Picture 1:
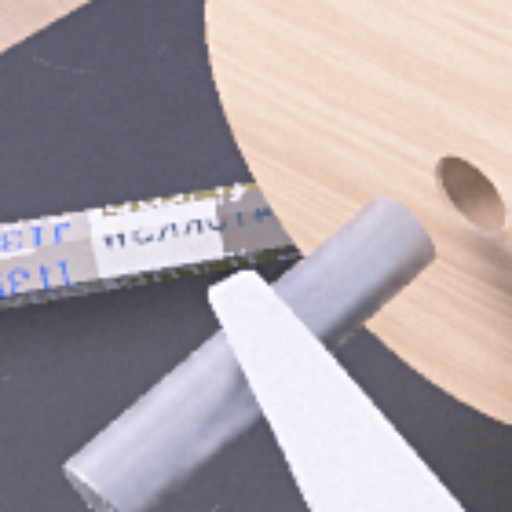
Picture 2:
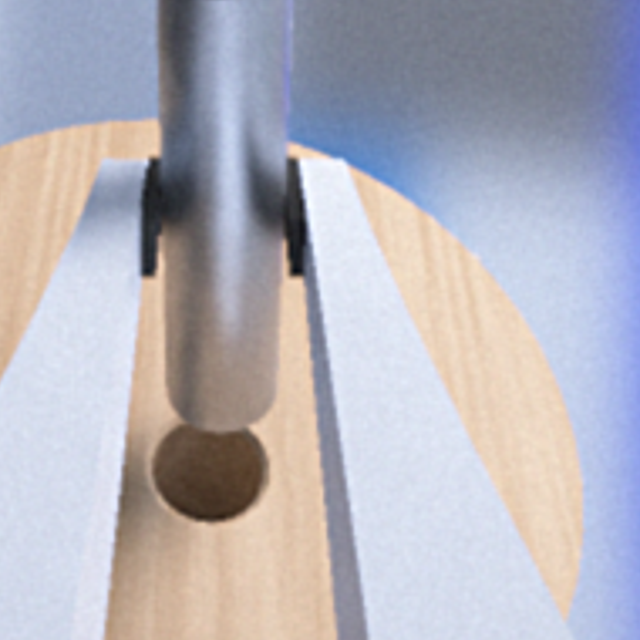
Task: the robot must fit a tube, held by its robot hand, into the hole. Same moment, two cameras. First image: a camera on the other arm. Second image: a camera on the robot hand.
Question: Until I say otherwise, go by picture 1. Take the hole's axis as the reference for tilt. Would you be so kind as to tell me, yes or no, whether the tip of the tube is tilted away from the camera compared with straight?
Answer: No
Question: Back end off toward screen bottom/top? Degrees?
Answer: Toward screen bottom, 2°
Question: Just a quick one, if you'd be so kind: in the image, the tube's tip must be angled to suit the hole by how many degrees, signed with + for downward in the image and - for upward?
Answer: +2°
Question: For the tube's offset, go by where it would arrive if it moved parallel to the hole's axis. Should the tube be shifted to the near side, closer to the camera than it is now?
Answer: Yes
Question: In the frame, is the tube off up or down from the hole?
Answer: up
